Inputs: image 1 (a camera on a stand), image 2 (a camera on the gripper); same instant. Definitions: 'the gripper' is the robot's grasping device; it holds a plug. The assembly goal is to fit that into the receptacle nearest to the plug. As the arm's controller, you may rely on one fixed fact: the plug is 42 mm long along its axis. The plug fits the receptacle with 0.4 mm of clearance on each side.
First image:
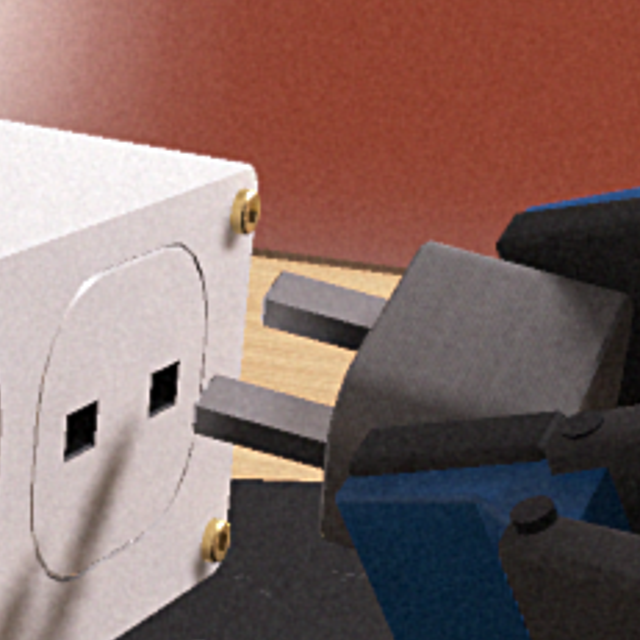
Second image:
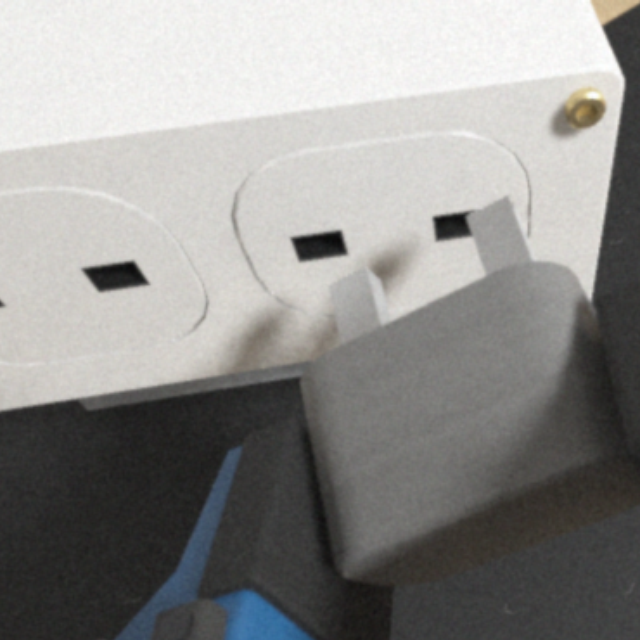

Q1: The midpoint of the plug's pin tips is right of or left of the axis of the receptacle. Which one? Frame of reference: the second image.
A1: Right
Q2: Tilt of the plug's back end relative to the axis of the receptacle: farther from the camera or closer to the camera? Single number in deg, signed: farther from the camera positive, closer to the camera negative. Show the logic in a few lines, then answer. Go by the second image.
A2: If it were straight, the plug would be seen about 46° from end-on
It's seen about 52° from end-on
Its back end leans 52 - 46 = 6° farther from the camera, so its leading end points closer to the camera
Final answer: 6
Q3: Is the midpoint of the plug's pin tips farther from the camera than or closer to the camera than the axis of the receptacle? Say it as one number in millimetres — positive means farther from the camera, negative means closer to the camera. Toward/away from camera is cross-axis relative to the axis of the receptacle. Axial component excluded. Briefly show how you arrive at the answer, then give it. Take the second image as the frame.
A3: The second image: leading end at [420, 246], receptacle at [389, 236]
The first image: leading end at [236, 348], receptacle at [123, 409]
Let g be the gap along the axis, d the offset away from the second image's camera, and s the offset to the right in the second image
s ≈ 4.3 mm
In the second image it looks 1.9 mm out along the axis: 0.71 g + 0.71 d - 0.02 s = 1.9
In the first image it looks -9.5 mm across the axis (down is positive): 0.96 d - 0.29 s = -9.5
Solving: g = 11.4 mm, d = -8.6 mm
Final answer: -8.6
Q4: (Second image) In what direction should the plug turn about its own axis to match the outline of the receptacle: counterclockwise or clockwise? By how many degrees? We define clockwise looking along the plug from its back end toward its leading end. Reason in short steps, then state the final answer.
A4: Across its leading end, its midline runs from [335, 289] to [512, 200]
Matched to the receptacle, that would run from [320, 269] to [518, 224]
So it's rolled about 22° counterclockwise
Final answer: Clockwise, 22 deg
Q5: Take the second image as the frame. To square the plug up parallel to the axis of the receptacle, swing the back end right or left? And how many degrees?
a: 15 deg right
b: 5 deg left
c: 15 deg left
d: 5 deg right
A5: b
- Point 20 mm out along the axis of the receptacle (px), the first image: [282, 442]
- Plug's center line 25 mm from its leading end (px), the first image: [440, 405]
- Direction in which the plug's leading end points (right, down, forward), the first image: [-0.96, -0.26, 0.13]
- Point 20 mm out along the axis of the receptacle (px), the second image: [404, 336]
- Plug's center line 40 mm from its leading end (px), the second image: [499, 513]
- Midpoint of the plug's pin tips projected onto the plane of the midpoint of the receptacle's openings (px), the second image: [410, 189]
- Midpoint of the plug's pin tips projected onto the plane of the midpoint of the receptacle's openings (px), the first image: [145, 330]
